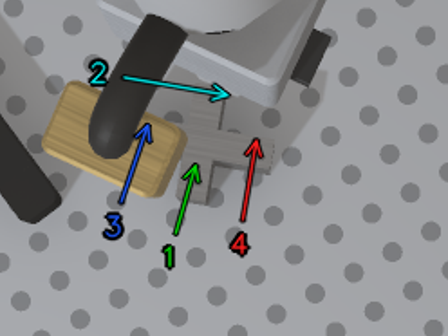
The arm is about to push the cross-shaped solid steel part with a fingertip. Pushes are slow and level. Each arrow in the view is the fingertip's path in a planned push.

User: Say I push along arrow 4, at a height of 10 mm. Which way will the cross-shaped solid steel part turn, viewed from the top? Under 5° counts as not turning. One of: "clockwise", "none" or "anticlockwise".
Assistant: anticlockwise
